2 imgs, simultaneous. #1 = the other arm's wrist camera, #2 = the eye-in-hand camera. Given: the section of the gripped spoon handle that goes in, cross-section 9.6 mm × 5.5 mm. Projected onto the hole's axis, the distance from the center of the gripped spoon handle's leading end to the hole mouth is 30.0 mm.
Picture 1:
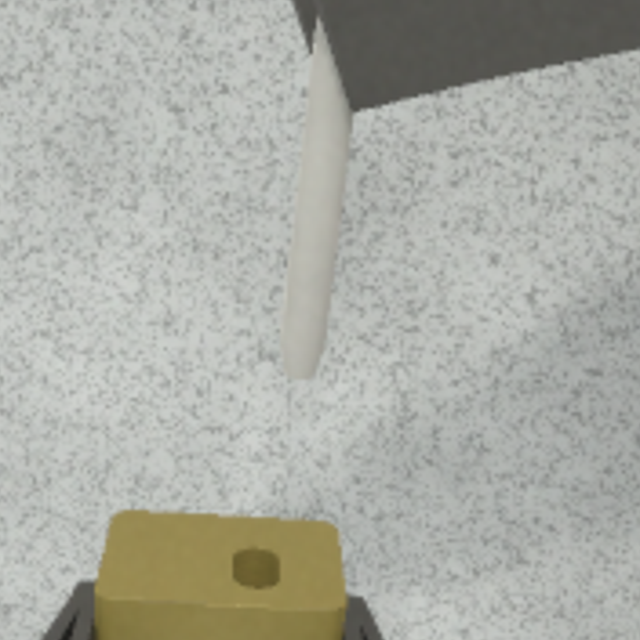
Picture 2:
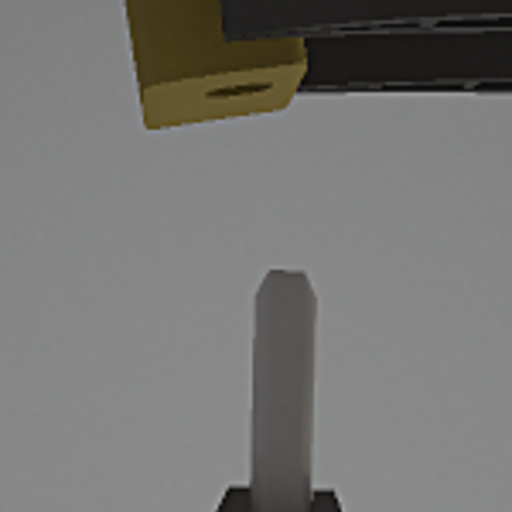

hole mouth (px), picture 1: (256, 567)
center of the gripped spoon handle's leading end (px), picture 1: (298, 375)
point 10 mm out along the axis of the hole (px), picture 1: (261, 504)
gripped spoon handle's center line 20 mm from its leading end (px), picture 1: (317, 217)
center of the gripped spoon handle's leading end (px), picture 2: (286, 271)
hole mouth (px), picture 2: (238, 90)
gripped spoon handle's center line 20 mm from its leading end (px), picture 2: (283, 401)
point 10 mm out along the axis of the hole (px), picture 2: (248, 151)
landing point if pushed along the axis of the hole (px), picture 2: (255, 83)
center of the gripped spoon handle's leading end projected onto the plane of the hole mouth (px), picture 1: (280, 578)
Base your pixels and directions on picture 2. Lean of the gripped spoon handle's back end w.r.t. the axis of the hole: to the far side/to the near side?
near side
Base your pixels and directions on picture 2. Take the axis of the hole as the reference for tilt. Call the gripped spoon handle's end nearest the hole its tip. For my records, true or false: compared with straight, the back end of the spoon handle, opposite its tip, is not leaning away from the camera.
True
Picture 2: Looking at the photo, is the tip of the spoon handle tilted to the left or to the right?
To the right.
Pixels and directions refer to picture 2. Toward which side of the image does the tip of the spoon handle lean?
Right
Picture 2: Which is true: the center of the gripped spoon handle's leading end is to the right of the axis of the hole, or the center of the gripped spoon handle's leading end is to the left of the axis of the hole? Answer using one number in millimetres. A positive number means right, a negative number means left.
2.7
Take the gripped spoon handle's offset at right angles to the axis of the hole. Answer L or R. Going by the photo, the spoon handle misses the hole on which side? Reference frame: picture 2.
R
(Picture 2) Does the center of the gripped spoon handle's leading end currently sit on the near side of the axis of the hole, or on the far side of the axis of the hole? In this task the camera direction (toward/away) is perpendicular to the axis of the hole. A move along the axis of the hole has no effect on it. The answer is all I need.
near side
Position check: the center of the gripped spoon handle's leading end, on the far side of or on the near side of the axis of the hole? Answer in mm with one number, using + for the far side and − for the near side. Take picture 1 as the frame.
-2.3
